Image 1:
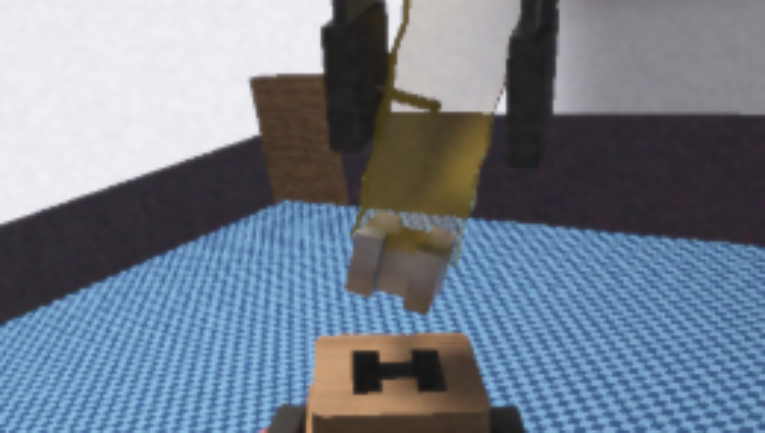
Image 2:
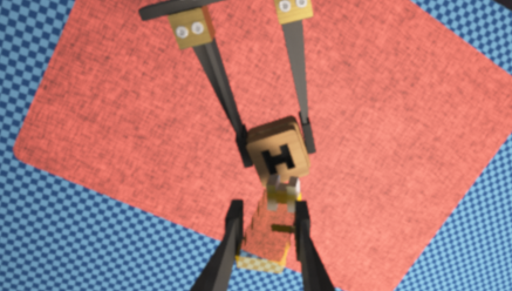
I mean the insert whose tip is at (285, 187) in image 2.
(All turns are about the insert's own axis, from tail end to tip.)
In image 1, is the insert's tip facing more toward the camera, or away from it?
Away
